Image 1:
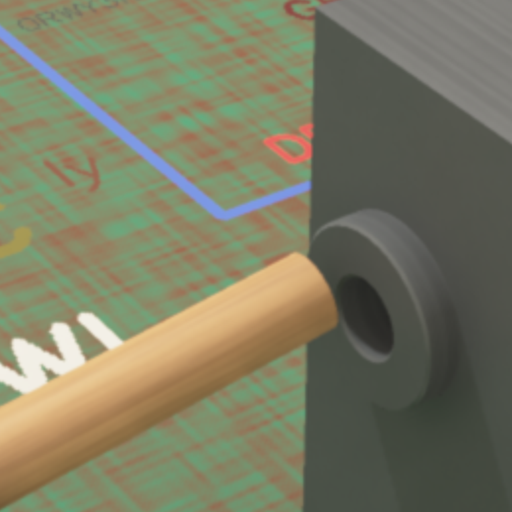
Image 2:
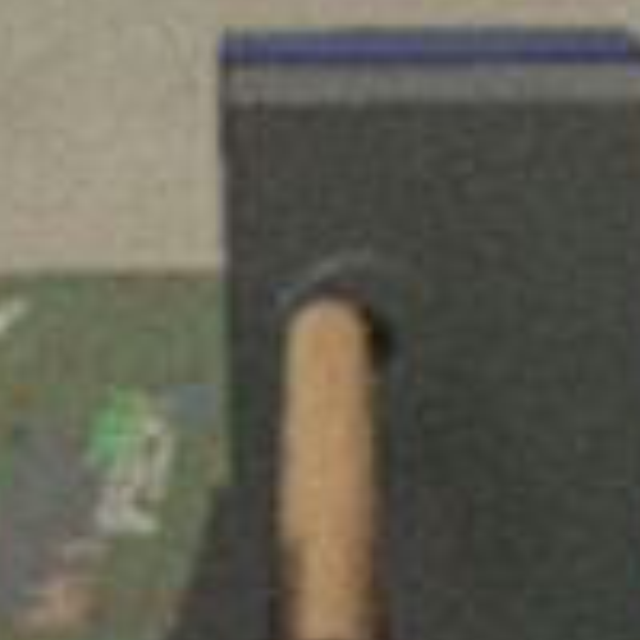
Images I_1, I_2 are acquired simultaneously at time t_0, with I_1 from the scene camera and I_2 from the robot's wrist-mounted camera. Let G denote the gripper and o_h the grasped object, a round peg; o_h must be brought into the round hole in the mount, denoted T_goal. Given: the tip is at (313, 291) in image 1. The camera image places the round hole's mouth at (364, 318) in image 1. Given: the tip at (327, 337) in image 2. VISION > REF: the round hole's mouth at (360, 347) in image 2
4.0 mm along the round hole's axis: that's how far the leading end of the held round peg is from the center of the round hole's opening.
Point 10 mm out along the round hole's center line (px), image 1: (292, 349)
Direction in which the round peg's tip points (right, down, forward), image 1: [0.77, -0.47, 0.44]
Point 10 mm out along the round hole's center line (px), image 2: (365, 375)
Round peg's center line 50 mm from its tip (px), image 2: (327, 590)
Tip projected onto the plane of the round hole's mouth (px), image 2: (326, 327)
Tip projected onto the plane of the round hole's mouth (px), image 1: (341, 279)
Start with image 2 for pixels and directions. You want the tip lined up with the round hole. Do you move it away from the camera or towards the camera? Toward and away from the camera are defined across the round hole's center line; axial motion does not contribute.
Away
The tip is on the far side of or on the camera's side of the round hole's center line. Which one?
Camera's side
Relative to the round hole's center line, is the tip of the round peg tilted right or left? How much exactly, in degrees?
Right, 4°
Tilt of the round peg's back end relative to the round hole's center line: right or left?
Left
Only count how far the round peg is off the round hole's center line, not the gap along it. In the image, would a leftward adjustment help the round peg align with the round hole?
No
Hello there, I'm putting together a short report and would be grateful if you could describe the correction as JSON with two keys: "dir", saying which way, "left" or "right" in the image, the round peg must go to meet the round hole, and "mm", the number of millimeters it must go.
{"dir": "right", "mm": 4}
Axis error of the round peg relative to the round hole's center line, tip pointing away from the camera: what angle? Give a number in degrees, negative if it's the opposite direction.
-9
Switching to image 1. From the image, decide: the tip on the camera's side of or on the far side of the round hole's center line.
Far side
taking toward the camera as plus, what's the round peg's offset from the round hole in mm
-1 mm
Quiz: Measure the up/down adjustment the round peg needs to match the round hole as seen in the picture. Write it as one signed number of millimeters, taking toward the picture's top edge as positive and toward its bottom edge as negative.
-5 mm
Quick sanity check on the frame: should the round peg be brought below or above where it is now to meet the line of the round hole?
Below
